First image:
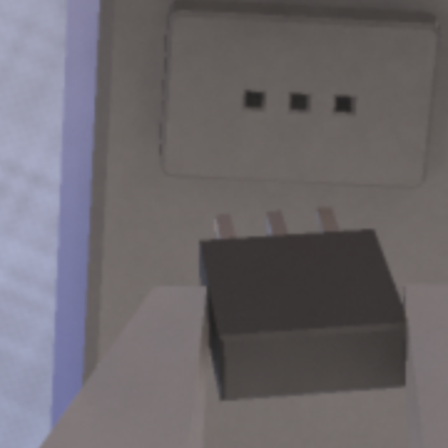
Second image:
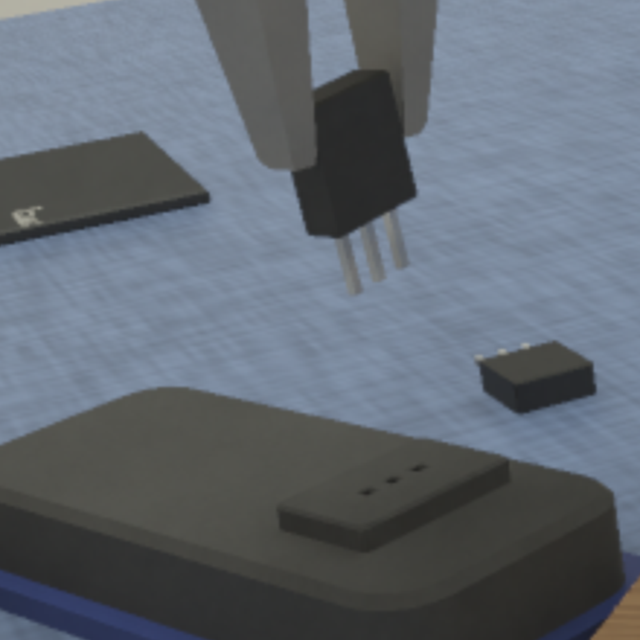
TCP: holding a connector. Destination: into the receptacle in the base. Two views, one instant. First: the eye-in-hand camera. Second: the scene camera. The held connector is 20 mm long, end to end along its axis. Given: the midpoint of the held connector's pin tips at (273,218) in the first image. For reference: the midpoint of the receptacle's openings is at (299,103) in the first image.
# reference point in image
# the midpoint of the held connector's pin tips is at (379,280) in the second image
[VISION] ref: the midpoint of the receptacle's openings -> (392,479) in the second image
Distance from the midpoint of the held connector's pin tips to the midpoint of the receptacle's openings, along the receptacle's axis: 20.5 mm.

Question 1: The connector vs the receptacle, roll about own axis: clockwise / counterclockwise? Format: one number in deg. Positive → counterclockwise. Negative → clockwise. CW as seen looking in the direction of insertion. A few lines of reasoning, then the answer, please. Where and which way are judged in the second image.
Across its leading end, its midline runs from (352,295) to (405,264)
Matched to the receptacle, that would run from (350,295) to (408,265)
So it's rolled about 5° counterclockwise
So: +5

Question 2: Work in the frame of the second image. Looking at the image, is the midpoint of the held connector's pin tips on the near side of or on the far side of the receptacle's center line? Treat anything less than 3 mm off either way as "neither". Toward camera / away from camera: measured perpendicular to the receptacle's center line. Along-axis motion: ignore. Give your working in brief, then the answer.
The second image: leading end at (379,280), receptacle at (392,479)
The first image: leading end at (273,218), receptacle at (299,103)
Let g be the gap along the axis, d the offset away from the second image's camera, and s the offset to the right in the second image
s ≈ 2.2 mm
In the second image it looks 19.8 mm out along the axis: 0.94 g + 0.35 d = 19.8
In the first image it looks -2.7 mm across the axis (right is positive): -0.76 d - 0.65 s = -2.7
Solving: g = 20.4 mm, d = 1.7 mm
So: neither

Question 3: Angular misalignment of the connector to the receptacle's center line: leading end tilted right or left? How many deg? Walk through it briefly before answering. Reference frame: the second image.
Leading end at (379,280)
10 mm back along its center line: (355,184)
If it were straight, that would be at (362,182)
The difference has a component of 7.1 px left
At about 10.26 px/mm, that's 7.1 / 10.26 = 0.7 mm
Its back end leans asin(0.7 / 10) = 4° that way, so its leading end points right
So: 4° right

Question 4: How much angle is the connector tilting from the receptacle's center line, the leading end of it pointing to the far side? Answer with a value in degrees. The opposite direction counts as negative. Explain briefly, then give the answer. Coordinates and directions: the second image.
If it were straight, the connector would be seen about 75° from end-on
It's seen about 71° from end-on
Its back end leans 75 - 71 = 4° to the near side, so its leading end points to the far side
So: +4
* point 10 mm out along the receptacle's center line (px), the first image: (305,156)
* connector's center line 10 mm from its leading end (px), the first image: (293,287)
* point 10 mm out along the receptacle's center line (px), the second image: (376,387)
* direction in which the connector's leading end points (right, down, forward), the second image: [0.17, 0.87, 0.47]
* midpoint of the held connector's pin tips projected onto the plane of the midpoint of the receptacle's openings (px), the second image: (412,470)
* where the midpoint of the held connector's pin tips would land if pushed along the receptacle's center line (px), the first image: (264,100)

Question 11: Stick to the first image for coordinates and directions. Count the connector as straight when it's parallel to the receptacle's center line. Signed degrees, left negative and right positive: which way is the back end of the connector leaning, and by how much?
+5°
